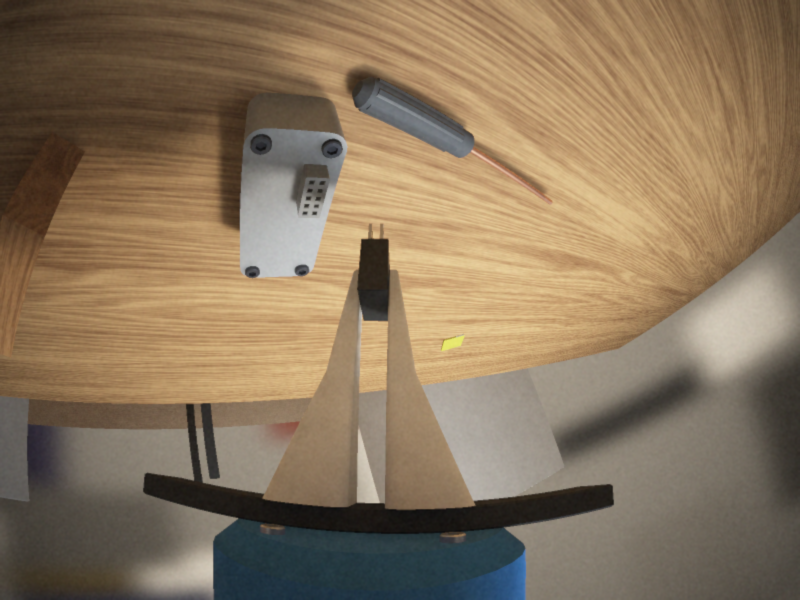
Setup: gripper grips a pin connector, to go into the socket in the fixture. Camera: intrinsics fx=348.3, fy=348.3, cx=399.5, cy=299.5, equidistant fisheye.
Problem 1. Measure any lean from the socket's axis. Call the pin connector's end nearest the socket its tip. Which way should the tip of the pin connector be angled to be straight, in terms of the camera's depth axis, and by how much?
Toward the camera, 2.0°
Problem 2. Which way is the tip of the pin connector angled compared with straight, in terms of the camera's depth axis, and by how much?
Away from the camera, 2.0°
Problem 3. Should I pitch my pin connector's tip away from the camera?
No.
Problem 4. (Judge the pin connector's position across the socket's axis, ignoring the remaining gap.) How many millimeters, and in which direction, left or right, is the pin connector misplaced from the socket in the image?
17.5 mm, right
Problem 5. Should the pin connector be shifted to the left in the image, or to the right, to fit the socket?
It should be shifted to the left.
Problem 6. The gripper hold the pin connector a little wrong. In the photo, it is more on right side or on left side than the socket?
Right side
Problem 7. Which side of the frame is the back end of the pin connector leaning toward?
Left
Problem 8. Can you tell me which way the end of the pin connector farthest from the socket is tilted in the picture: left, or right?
Left
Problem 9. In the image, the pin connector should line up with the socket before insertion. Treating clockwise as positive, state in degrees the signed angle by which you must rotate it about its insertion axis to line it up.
+20.9°
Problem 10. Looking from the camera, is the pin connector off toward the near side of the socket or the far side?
Far side
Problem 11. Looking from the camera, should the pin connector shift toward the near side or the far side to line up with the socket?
Near side
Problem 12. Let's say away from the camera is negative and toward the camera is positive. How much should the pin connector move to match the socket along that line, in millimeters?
+7.1 mm
